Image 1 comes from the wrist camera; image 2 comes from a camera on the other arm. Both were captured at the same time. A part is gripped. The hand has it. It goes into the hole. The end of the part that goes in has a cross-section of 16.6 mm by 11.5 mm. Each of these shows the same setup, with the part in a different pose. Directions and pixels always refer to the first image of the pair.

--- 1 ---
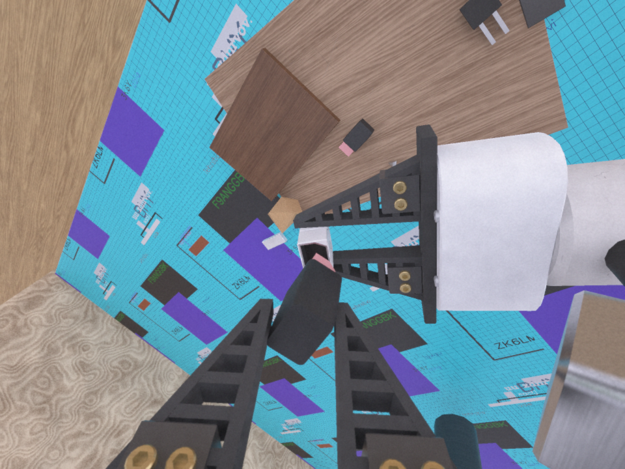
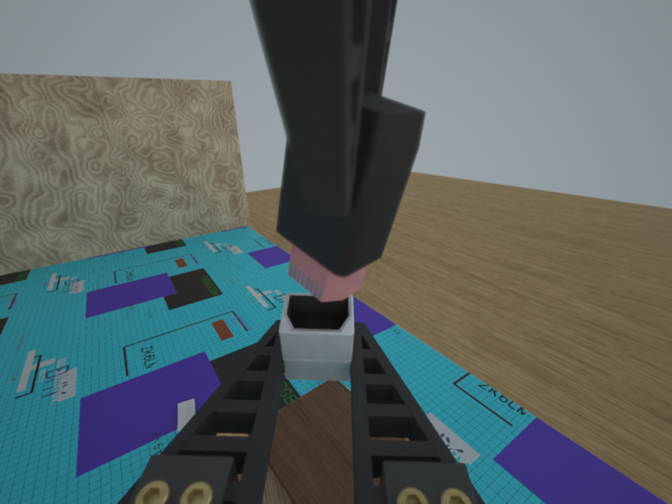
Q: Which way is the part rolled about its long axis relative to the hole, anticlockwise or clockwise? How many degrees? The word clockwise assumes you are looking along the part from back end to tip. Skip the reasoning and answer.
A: clockwise, 42 degrees

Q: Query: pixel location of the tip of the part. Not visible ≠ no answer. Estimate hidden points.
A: (317, 273)

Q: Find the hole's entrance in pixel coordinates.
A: (315, 258)

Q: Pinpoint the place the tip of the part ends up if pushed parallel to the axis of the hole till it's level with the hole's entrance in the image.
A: (318, 256)

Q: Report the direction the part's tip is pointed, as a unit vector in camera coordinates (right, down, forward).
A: [0.15, -0.34, 0.93]

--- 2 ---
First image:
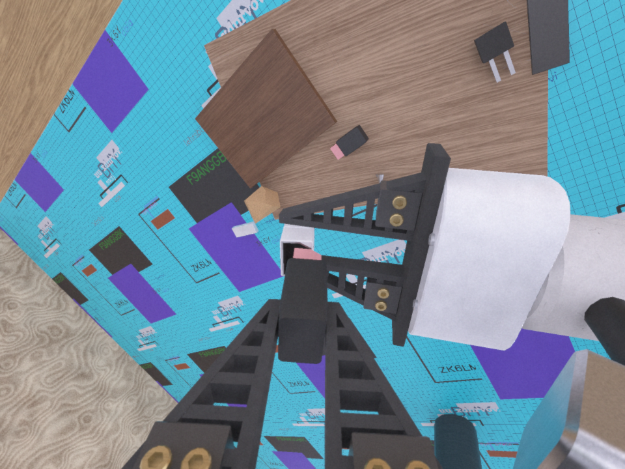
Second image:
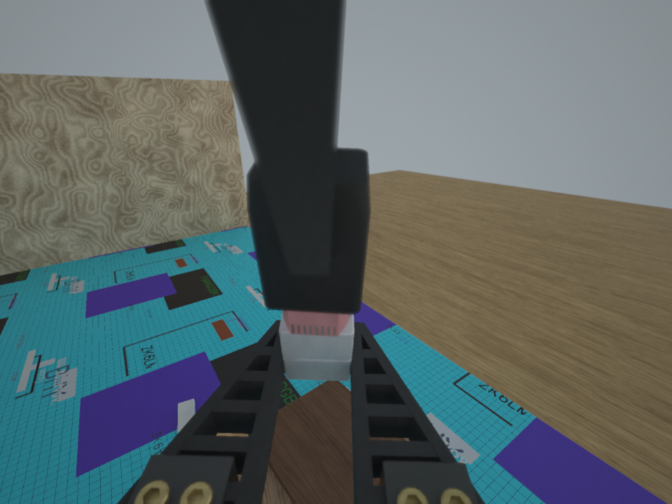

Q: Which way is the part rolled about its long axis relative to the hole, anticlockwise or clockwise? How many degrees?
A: clockwise, 3 degrees

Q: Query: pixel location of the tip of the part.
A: (306, 264)

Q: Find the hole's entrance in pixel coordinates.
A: (296, 259)

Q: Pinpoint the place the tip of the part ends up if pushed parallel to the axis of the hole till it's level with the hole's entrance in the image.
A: (307, 260)

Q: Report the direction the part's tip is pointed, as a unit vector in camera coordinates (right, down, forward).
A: [0.03, -0.49, 0.87]

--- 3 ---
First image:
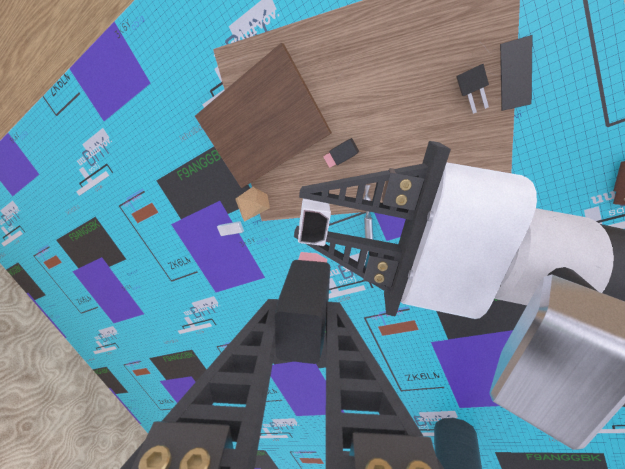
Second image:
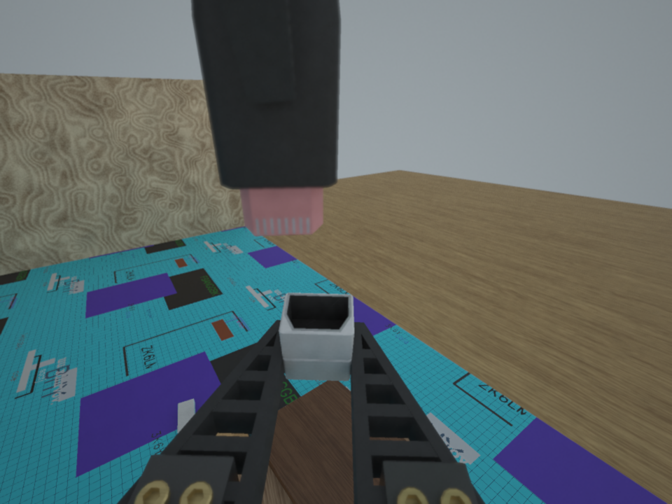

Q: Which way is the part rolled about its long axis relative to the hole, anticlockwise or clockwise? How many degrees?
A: anticlockwise, 7 degrees

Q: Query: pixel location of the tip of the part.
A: (313, 269)

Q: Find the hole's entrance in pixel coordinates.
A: (314, 227)

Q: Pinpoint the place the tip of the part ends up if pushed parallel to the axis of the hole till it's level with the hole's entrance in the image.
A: (312, 239)

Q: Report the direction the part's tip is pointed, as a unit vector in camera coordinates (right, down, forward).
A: [0.12, -0.41, 0.90]

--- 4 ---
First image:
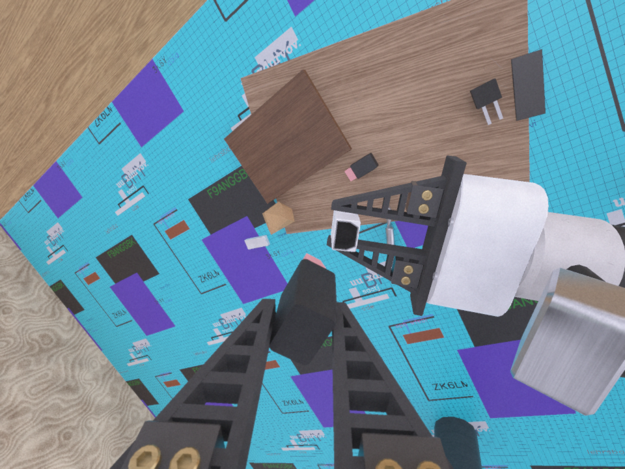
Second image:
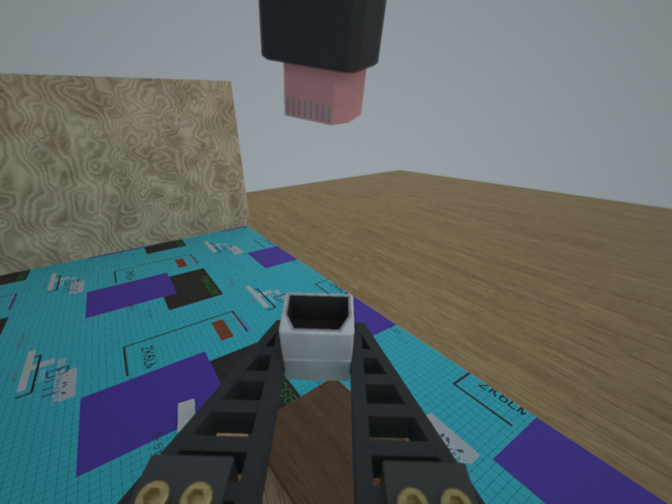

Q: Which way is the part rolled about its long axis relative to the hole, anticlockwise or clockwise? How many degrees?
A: clockwise, 23 degrees

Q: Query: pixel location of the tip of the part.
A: (309, 273)

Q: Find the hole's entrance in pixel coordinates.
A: (346, 236)

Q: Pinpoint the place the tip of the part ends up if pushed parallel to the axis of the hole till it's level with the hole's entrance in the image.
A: (312, 233)

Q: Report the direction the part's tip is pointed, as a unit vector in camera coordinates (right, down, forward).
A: [0.05, -0.34, 0.94]

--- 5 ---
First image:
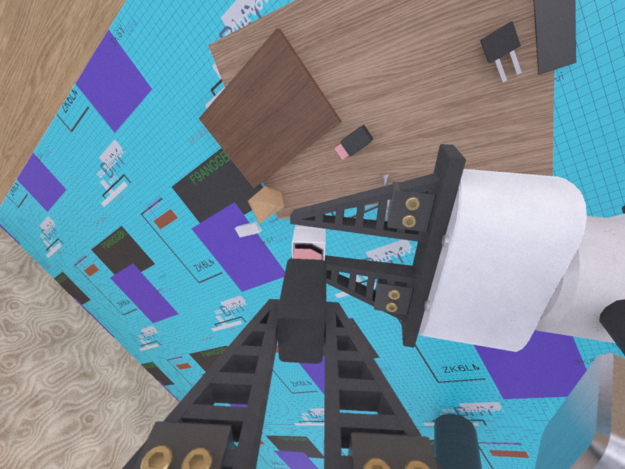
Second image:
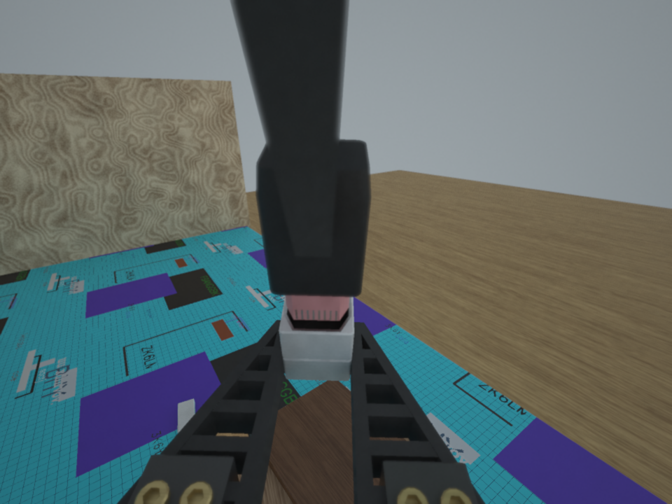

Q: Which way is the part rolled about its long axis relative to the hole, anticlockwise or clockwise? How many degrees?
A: 0 degrees

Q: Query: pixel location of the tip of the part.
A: (307, 265)

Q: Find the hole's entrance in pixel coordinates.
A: (308, 260)

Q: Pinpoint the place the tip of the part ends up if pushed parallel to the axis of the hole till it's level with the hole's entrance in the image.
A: (308, 260)

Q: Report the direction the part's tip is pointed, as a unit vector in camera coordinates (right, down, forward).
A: [0.04, -0.49, 0.87]

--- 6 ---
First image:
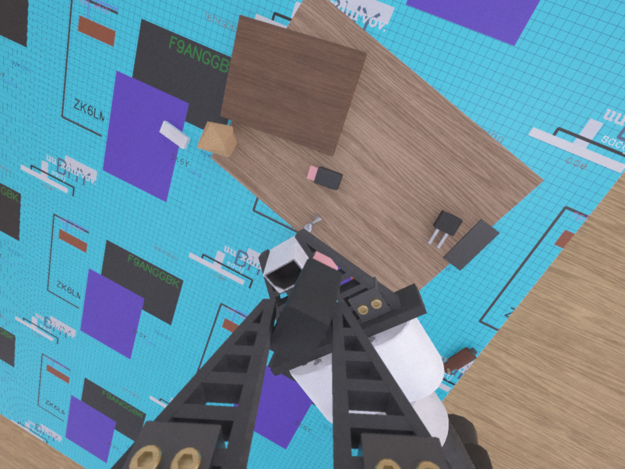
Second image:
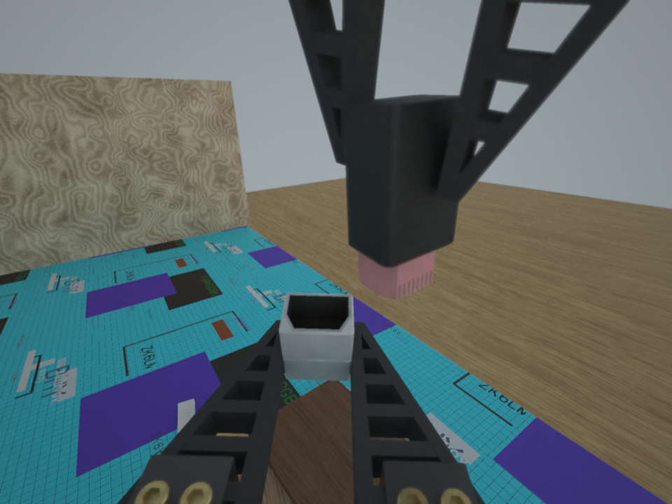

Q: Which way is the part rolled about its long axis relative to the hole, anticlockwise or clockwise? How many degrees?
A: anticlockwise, 33 degrees

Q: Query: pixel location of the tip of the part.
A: (320, 271)

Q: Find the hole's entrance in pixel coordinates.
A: (286, 276)

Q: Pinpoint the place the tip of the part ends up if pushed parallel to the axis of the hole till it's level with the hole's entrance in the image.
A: (321, 256)

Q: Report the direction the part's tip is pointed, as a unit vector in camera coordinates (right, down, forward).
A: [0.21, -0.38, 0.90]
